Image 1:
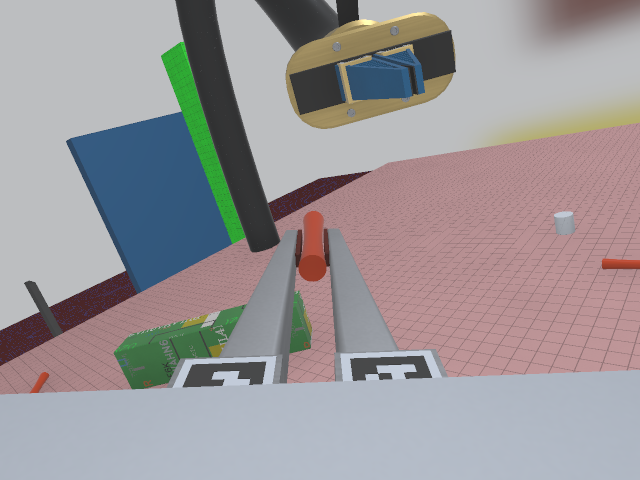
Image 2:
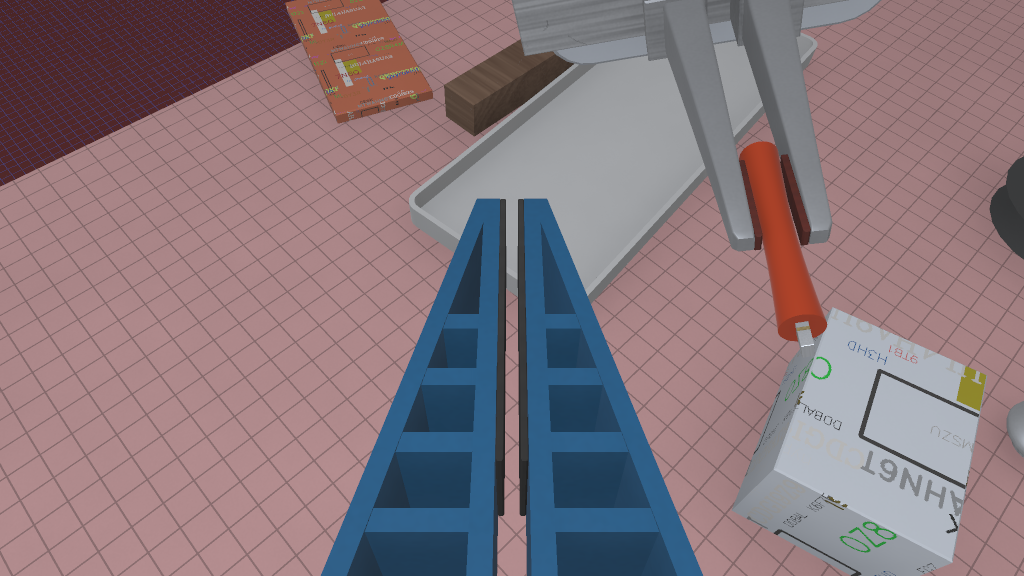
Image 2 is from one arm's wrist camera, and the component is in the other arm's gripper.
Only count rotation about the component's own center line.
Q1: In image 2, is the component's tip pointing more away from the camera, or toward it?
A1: toward
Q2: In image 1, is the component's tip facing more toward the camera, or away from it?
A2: away
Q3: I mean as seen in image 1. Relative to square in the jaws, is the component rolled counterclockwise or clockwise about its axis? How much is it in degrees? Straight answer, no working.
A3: 9.0 degrees clockwise
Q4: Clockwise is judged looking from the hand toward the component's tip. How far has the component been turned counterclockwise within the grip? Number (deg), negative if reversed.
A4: -9.0
